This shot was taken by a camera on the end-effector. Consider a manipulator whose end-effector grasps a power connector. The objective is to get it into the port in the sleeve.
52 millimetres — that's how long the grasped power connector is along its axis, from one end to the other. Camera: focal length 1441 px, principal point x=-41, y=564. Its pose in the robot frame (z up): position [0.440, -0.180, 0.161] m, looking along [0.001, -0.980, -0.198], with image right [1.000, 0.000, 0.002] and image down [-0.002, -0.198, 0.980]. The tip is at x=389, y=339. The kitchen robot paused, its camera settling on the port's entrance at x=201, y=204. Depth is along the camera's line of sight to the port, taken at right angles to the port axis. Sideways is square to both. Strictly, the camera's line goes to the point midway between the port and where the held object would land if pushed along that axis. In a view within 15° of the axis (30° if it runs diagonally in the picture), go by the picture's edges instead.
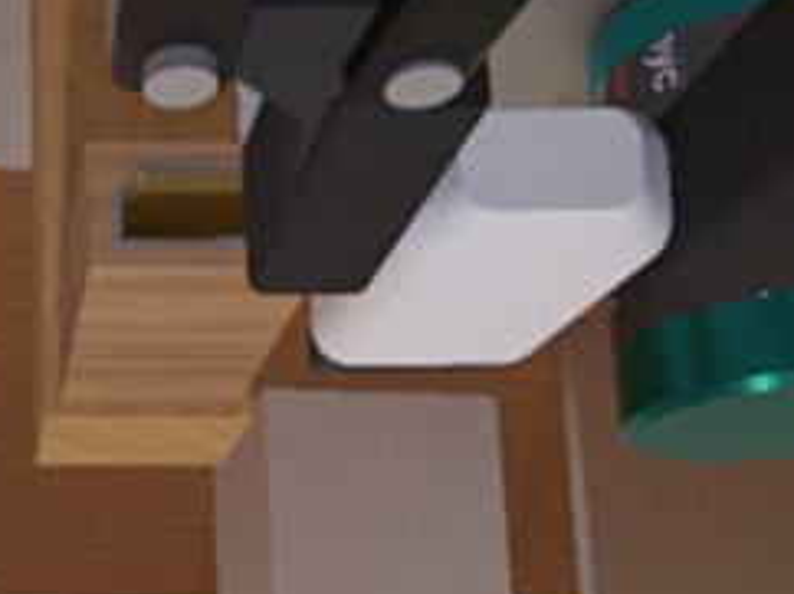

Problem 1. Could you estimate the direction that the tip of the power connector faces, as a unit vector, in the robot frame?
[0.05, -1.00, -0.08]
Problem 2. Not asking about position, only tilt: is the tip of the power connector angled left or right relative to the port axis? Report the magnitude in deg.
0°
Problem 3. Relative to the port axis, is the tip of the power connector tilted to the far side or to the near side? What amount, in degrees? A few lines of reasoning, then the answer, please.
If it were straight, the power connector would be seen about 26° from end-on
It's seen about 21° from end-on
Its rear end leans 26 - 21 = 5° to the near side, so its tip points to the far side
=> 5° to the far side
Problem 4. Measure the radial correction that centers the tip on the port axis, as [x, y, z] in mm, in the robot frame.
[-20.5, 0.0, -18.2]
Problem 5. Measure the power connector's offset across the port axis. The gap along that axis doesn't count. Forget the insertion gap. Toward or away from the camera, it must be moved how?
Away from the camera
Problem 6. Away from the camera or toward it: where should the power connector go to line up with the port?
Away from it
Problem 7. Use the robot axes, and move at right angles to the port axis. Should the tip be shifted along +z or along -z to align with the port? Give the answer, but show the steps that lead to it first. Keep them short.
Move right ≈ -26.9 mm, along [0.86, 0.00, 0.51]
Move to the far side ≈ 5.3 mm, along [0.51, 0.00, -0.86]
z: -26.9 × 0.51 + 5.3 × -0.86 = -18.3 mm
=> -z
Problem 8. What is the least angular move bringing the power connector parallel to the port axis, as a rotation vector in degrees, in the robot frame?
[-4, 0, -3]
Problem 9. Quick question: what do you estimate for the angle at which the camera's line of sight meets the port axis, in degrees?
27
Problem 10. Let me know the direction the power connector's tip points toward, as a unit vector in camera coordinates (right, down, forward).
[0.05, 0.12, 0.99]
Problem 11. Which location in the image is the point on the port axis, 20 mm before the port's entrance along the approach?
x=232, y=120
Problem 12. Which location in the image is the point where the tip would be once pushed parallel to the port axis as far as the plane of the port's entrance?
x=382, y=348
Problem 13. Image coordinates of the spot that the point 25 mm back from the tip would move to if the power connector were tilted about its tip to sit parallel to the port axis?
x=464, y=249
